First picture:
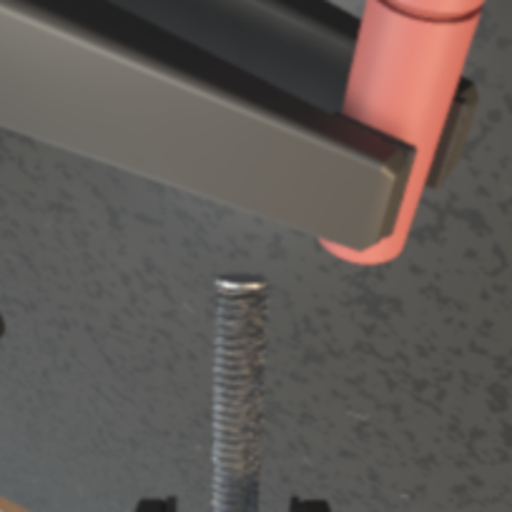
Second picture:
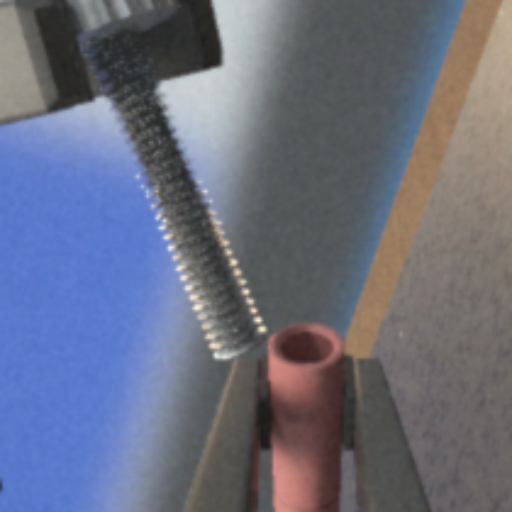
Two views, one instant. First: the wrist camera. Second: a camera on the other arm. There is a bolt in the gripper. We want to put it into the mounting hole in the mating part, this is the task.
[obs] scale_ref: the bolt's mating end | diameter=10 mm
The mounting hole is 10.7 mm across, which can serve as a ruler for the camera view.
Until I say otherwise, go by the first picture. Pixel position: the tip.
(242, 278)

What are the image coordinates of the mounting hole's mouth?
(359, 236)

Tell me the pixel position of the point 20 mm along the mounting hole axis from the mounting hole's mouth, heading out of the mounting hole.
(335, 321)

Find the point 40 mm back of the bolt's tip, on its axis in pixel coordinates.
(235, 478)

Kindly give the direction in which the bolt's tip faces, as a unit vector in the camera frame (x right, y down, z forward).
[0.03, -0.91, -0.41]

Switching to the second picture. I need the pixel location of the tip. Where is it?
(241, 347)

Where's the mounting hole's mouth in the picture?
(307, 343)

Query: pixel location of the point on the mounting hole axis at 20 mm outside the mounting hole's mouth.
(306, 258)

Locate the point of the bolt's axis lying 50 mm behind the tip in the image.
(124, 70)

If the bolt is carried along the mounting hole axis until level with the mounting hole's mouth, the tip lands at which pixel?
(244, 394)

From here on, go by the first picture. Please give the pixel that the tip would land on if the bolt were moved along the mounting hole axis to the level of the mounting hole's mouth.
(249, 228)

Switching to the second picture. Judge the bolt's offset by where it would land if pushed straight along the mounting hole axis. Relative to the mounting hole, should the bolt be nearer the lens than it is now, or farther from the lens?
Farther

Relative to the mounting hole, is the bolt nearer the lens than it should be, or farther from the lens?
Nearer

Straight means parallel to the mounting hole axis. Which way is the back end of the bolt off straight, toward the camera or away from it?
Away from the camera, by 22°.

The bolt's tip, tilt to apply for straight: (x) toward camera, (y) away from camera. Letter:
y

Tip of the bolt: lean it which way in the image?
Left

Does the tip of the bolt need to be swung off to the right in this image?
No.

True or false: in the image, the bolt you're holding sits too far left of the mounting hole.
True

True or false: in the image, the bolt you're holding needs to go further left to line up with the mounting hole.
False

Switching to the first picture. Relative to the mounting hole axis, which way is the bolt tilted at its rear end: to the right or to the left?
right

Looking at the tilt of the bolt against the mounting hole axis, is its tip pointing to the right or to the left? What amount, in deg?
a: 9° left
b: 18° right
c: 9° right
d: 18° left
a
